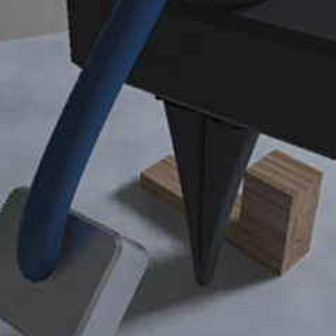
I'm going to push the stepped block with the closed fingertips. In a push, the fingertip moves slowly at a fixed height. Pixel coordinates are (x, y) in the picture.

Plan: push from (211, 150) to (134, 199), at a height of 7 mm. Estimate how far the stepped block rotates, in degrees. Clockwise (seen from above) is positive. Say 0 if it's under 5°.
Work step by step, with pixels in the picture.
In the picture, it goes mostly left.
The center of mass is at (247, 206). Projected to the push's height, it's at (245, 223).
The push's line passes above the center of mass.
Pushing left, above the center of mass, turns it counterclockwise.
Answer: -35
